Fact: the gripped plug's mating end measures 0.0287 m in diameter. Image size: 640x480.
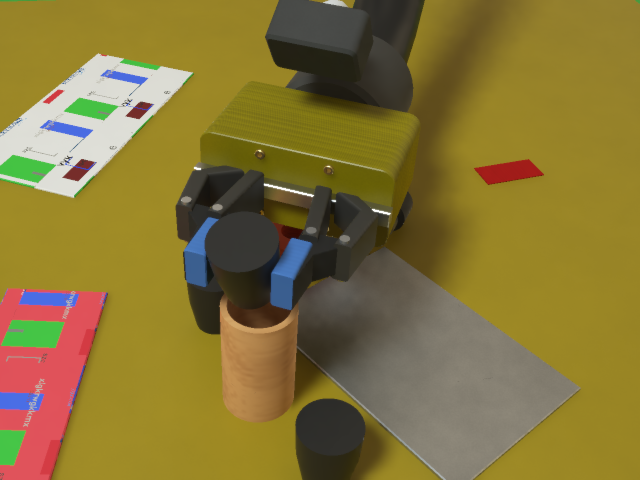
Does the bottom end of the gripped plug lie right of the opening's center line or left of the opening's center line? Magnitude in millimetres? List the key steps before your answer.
Lower end at x=251, y=287, opening at x=259, y=305
Gap along the axis ≈ 12.1 mm
Pushed straight in, it lands at x=251, y=307
Its miss has a component of 8.0 px left
Scale that way ≈ 2.22 px/mm
Offset = 8.0 / 2.22 = 3.6 mm
Final answer: 3.6 mm left

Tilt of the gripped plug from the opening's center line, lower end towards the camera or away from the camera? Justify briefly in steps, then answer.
Lower end at x=251, y=287
30 mm back along its center line: x=243, y=248
If it were straight, that would be at x=251, y=234
The difference has a component of 11.6 px towards the camera
At about 1.53 px/mm, that's 11.6 / 1.53 = 7.6 mm
Its upper end leans asin(7.6 / 30) = 15° that way, so its lower end points away from the camera
Final answer: Away

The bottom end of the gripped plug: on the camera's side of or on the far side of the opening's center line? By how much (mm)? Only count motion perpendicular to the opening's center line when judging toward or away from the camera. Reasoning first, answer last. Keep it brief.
Lower end at x=251, y=287, opening at x=259, y=305
Gap along the axis ≈ 12.1 mm
Pushed straight in, it lands at x=251, y=307
Its miss has a component of 2.5 px towards the camera
Scale that way ≈ 1.54 px/mm
Offset = 2.5 / 1.54 = 1.6 mm
Final answer: 1.6 mm to the camera's side
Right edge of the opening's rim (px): x=291, y=305
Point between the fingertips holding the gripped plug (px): x=238, y=280
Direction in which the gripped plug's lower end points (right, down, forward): [0.04, 0.59, 0.81]
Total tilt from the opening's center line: 16°
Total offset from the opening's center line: 3.9 mm
